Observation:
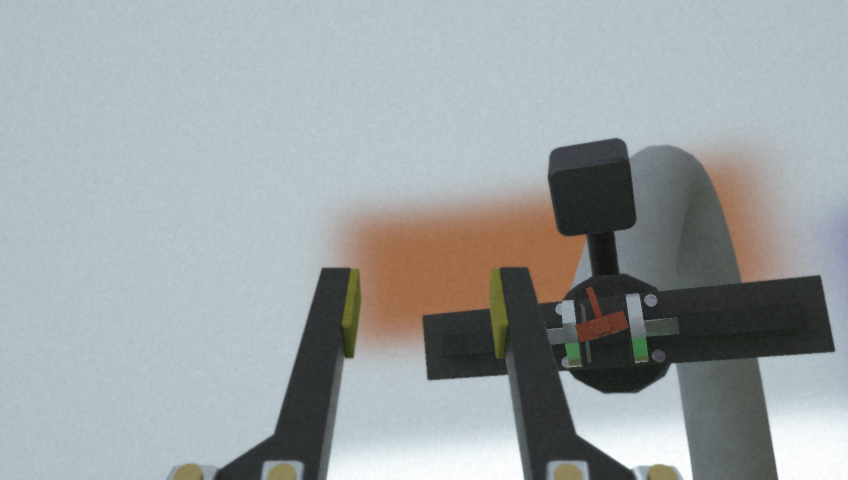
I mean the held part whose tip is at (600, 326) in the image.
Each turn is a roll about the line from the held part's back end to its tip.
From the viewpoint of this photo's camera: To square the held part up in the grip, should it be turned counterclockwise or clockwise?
clockwise
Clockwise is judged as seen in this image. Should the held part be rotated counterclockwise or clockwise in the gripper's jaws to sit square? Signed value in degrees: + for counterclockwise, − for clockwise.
-12.0
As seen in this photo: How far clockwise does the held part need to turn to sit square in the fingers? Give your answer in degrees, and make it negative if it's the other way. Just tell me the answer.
12.0
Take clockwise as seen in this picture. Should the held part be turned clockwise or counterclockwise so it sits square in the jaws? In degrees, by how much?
12.0° clockwise
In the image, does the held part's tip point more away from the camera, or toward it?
toward
